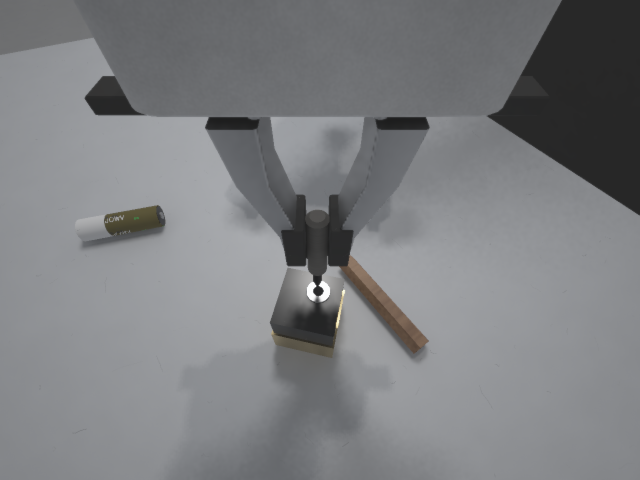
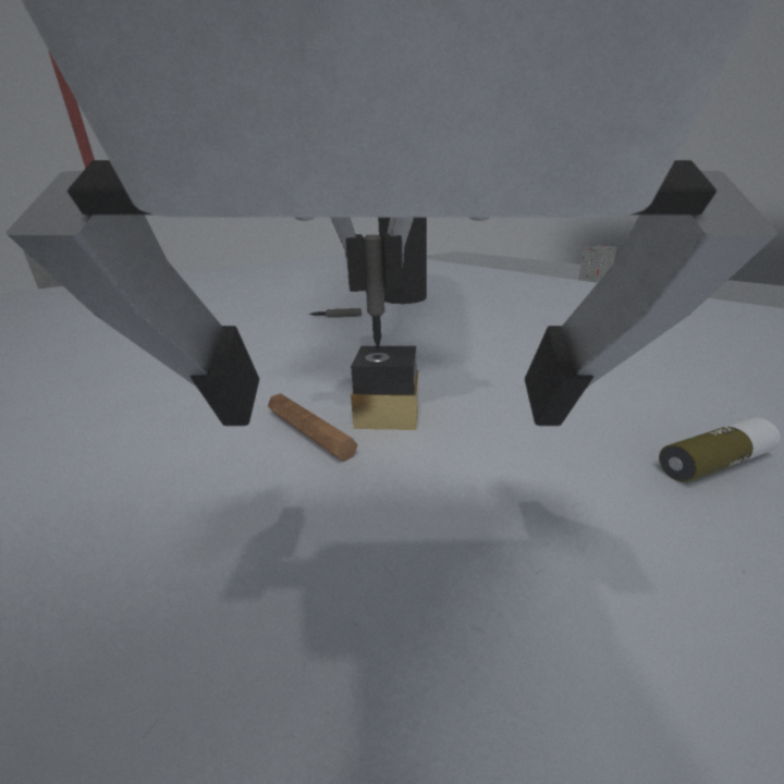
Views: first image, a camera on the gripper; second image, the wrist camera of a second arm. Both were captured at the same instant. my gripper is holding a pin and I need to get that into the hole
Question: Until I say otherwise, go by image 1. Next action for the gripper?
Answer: It's lined up and straight, so slide it straight in.
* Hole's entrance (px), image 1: (318, 291)
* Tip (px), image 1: (317, 286)
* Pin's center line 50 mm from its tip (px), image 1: (317, 243)
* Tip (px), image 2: (377, 349)
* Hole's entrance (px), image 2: (377, 356)
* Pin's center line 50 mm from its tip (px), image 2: (374, 273)
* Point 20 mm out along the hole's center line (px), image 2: (375, 328)
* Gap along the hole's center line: 5.3 mm
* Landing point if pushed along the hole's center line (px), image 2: (378, 357)
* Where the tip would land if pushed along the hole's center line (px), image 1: (317, 290)
